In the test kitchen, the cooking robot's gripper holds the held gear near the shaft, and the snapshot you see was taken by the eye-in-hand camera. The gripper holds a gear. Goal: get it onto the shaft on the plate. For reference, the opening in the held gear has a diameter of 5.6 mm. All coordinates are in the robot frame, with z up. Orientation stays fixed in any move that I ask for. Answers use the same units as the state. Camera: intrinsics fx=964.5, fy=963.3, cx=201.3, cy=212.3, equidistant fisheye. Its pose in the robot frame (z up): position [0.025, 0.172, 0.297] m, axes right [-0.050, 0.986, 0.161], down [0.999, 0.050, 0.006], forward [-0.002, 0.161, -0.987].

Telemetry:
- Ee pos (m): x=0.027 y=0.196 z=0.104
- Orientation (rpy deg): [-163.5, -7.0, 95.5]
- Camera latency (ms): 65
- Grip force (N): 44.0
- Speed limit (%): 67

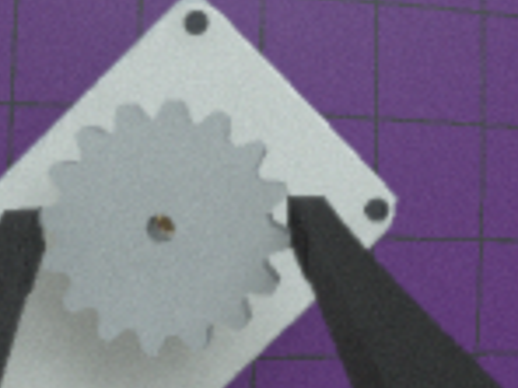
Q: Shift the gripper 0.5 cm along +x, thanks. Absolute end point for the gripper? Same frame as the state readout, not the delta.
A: x=0.032 y=0.196 z=0.104
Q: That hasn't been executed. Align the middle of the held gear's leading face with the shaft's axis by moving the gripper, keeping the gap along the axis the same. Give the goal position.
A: x=0.027 y=0.196 z=0.104
